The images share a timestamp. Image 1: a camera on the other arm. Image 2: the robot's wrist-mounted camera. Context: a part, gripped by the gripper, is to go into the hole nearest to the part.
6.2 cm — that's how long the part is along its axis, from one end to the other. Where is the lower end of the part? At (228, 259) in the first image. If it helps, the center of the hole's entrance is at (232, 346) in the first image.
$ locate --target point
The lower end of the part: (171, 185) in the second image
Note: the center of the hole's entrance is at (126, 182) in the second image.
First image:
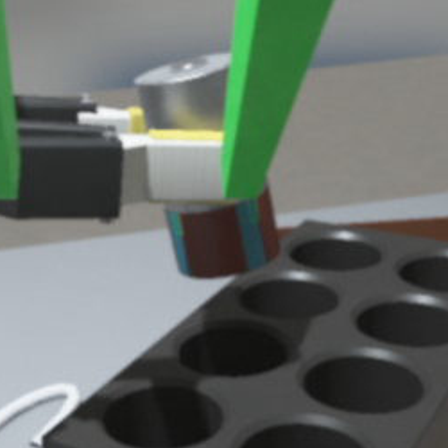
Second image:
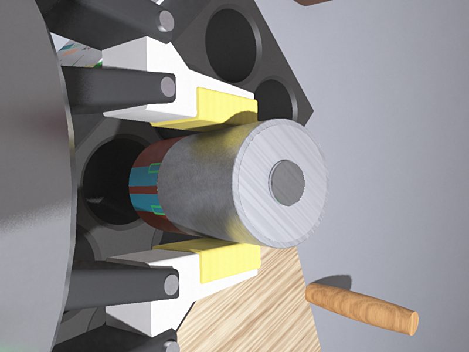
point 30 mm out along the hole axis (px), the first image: (231, 263)
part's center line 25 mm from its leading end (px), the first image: (213, 183)
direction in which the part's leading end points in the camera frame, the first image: [0.23, 0.90, 0.36]
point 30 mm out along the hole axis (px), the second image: (170, 188)
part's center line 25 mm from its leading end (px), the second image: (208, 184)
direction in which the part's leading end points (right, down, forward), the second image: [-0.58, 0.03, 0.81]
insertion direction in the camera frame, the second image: [-0.71, -0.07, 0.70]
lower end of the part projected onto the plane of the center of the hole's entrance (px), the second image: (125, 178)
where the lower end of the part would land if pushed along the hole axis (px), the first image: (229, 345)
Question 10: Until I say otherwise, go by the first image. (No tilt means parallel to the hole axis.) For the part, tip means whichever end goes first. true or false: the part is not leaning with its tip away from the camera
true
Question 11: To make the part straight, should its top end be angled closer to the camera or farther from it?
It should be angled closer to the camera.
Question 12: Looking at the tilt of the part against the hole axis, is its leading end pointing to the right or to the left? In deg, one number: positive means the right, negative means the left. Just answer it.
10.4
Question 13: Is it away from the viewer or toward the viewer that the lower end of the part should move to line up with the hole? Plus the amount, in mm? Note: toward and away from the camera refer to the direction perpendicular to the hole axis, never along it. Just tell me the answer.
1.2 mm toward
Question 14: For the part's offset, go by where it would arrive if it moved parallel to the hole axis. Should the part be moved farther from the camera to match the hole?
No
